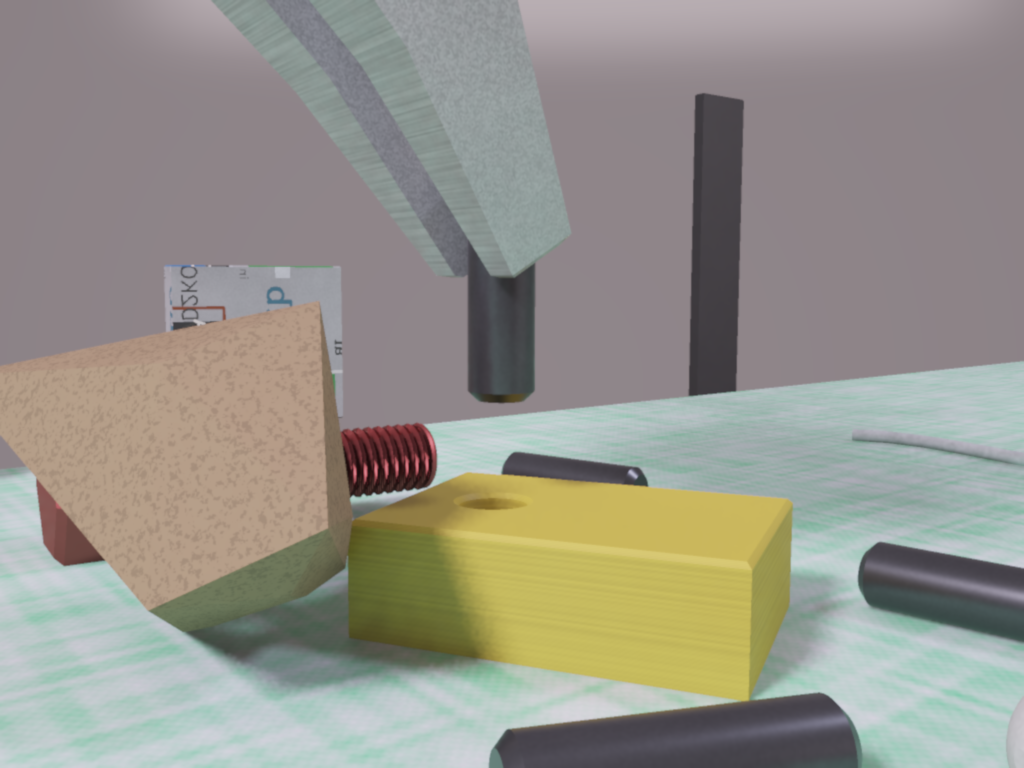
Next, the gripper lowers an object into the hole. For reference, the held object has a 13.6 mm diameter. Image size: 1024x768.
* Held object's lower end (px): x=501, y=400
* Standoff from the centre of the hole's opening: 20 mm
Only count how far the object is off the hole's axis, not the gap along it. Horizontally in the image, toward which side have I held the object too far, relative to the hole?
The right.
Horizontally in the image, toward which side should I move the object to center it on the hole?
The left.
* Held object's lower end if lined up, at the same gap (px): x=493, y=400
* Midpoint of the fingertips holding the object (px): x=503, y=261
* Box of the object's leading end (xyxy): [477, 397, 524, 403]
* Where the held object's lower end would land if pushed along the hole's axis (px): x=500, y=499
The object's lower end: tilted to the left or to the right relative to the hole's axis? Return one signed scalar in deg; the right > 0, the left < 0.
0
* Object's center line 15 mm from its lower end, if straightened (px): x=501, y=326
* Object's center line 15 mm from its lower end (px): x=501, y=326
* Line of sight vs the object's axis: 83°
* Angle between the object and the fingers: 31°
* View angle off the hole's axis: 77°
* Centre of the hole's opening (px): x=493, y=500
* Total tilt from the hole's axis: 0°
